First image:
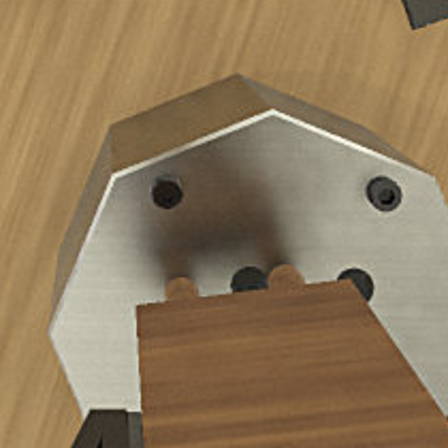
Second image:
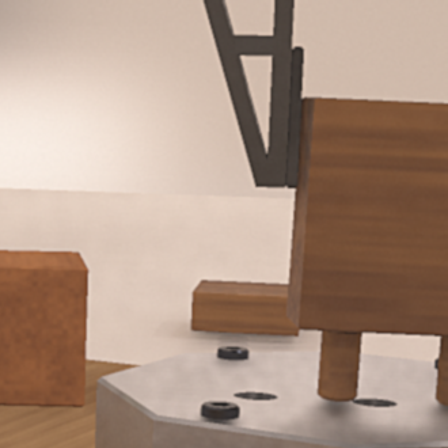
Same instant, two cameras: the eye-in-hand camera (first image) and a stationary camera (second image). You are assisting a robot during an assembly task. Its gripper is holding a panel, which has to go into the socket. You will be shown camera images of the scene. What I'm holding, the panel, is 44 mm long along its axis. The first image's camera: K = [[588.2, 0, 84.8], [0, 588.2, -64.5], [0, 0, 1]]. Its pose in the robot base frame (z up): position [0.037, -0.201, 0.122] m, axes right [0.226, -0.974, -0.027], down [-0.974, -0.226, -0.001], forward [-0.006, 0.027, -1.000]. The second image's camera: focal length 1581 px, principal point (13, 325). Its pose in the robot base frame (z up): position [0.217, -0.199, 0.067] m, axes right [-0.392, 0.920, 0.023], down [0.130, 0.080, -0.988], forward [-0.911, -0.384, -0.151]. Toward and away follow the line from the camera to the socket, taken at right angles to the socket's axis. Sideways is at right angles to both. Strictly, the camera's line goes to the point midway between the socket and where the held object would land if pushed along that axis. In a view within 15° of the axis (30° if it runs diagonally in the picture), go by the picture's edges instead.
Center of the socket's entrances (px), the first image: (302, 286)
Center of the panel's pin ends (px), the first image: (232, 286)
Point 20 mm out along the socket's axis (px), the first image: (353, 375)
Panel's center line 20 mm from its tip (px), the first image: (262, 375)
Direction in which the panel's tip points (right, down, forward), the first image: [0.05, 0.00, 1.00]
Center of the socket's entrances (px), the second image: (314, 399)
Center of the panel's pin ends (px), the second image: (395, 401)
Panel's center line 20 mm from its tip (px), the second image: (407, 266)
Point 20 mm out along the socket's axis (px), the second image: (322, 265)
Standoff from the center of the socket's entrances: 0.4 mm
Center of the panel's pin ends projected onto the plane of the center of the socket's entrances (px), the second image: (395, 404)
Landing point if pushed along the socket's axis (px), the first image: (232, 285)
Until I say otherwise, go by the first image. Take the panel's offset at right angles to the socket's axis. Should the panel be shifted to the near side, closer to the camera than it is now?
No
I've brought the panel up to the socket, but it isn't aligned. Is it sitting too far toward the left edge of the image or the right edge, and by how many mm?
The left edge, 10.5 mm
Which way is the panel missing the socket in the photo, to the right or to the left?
It's missing it to the left.
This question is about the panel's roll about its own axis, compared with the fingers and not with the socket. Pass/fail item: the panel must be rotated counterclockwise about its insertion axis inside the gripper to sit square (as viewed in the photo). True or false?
False
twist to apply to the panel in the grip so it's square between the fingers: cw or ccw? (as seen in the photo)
cw
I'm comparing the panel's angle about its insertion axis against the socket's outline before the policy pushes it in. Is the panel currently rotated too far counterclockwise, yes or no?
Yes.
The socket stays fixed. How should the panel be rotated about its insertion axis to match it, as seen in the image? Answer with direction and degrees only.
clockwise 9 degrees
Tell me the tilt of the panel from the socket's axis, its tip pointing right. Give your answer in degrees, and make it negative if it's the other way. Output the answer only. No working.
1
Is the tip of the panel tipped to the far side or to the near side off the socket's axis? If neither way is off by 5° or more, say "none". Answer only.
none
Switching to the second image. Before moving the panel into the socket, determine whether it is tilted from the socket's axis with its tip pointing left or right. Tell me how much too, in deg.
1° left
